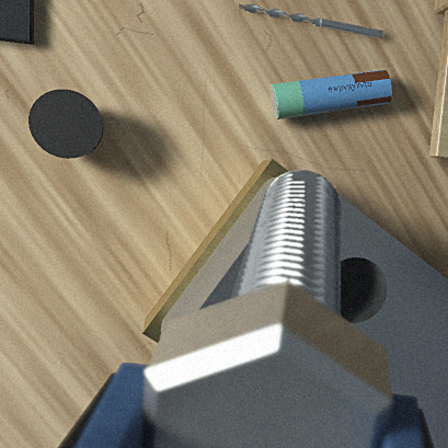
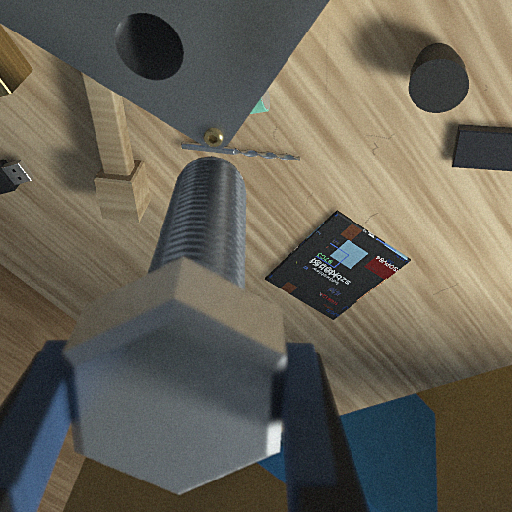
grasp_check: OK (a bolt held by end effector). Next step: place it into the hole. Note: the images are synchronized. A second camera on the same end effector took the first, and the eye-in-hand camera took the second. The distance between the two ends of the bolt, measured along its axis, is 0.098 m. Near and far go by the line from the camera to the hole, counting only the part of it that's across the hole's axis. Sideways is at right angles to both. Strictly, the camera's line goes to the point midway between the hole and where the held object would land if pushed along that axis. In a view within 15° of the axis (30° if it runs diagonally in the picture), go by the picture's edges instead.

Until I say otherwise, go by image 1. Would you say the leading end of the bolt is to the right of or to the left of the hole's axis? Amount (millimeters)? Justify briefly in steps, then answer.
Tip at (302, 205), hole at (355, 290)
Gap along the axis ≈ 31.6 mm
Pushed straight in, it lands at (283, 201)
Its miss has a component of 69.8 px to the left
Scale that way ≈ 3.23 px/mm
Offset = 69.8 / 3.23 = 21.6 mm
=> left, 21.6 mm
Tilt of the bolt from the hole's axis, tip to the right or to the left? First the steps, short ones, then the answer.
Tip at (302, 205)
50 mm back along its center line: (288, 291)
If it were straight, that would be at (348, 215)
The difference has a component of 57.8 px to the left
At about 5.21 px/mm, that's 57.8 / 5.21 = 11.1 mm
Its back end leans asin(11.1 / 50) = 13° that way, so its tip points to the right
=> right
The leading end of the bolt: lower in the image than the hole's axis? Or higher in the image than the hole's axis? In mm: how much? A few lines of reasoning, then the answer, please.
Tip at (302, 205), hole at (355, 290)
Gap along the axis ≈ 31.6 mm
Pushed straight in, it lands at (283, 201)
Its miss has a component of 90.6 px toward the top of the picture
Scale that way ≈ 3.27 px/mm
Offset = 90.6 / 3.27 = 27.7 mm
=> higher, 27.7 mm
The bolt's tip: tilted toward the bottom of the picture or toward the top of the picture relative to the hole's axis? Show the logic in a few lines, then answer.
Tip at (302, 205)
50 mm back along its center line: (288, 291)
If it were straight, that would be at (348, 215)
The difference has a component of 75.7 px toward the bottom of the picture
At about 5.26 px/mm, that's 75.7 / 5.26 = 14.4 mm
Its back end leans asin(14.4 / 50) = 17° that way, so its tip points toward the top of the picture
=> up
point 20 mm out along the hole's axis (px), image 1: (372, 300)
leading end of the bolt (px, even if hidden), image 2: (211, 188)
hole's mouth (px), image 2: (149, 47)
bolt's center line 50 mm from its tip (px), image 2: (199, 266)
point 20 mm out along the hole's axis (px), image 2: (127, 80)
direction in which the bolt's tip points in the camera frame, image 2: [-0.07, -0.44, 0.90]
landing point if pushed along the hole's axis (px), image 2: (234, 129)
